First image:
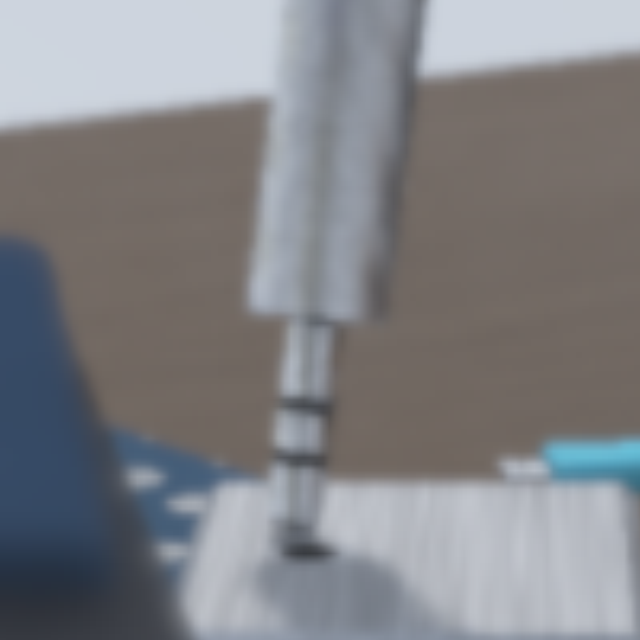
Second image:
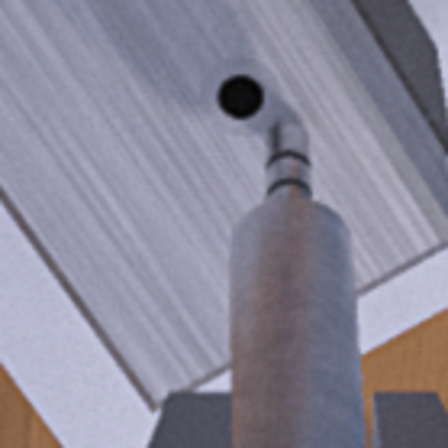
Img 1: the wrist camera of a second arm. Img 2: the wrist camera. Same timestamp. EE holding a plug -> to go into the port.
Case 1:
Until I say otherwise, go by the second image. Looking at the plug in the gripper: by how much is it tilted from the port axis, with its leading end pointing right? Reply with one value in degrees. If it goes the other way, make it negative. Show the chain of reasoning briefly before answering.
Leading end at (287, 136)
30 mm back along its center line: (296, 390)
If it were straight, that would be at (289, 300)
The difference has a component of 8.9 px right
At about 14.6 px/mm, that's 8.9 / 14.6 = 0.6 mm
Its rear end leans asin(0.6 / 30) = 1° that way, so its leading end points left
Answer: -1
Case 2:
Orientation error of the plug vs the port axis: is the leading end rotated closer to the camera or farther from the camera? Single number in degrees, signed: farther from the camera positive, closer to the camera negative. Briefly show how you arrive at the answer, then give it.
If it were straight, the plug would be seen about 21° from end-on
It's seen about 35° from end-on
Its rear end leans 35 - 21 = 14° farther from the camera, so its leading end points closer to the camera
Answer: -14
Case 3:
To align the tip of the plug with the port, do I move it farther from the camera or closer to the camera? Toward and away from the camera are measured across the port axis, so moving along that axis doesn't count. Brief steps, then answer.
The second image: leading end at (287, 136), port at (240, 97)
The first image: leading end at (292, 529), port at (310, 553)
Let g be the gap along the axis, d the offset away from the second image's camera, and s the offset to the right in the second image
s ≈ 3.7 mm
In the second image it looks 2.9 mm out along the axis: 0.35 g + 0.94 d - 0.02 s = 2.9
In the first image it looks 1.6 mm out along the axis: 0.97 g + 0.21 d + 0.15 s = 1.6
Solving: g = 0.4 mm, d = 3.0 mm
Answer: Closer
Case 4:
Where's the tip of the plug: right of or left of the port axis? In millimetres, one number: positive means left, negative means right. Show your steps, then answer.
Leading end at (287, 136), port at (240, 97)
Gap along the axis ≈ 0.4 mm
Pushed straight in, it lands at (287, 135)
Its miss has a component of 46.9 px right
Scale that way ≈ 12.83 px/mm
Offset = 46.9 / 12.83 = 3.7 mm
Answer: -3.7
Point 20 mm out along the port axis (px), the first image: (308, 248)
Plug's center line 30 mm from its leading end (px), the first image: (346, 74)
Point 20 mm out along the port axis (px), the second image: (237, 197)
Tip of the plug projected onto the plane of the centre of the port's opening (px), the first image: (292, 534)
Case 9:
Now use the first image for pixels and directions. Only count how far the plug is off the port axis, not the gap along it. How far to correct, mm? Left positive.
-1.2 mm
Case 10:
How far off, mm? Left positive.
1.2 mm
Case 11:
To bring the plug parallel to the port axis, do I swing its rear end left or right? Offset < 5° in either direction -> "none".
Left
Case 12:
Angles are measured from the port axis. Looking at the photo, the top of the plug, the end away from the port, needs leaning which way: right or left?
left
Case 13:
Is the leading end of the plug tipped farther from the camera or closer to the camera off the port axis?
Closer
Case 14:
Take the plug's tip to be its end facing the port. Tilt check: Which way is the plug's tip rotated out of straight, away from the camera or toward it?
The tip is rotated 12° toward the camera.
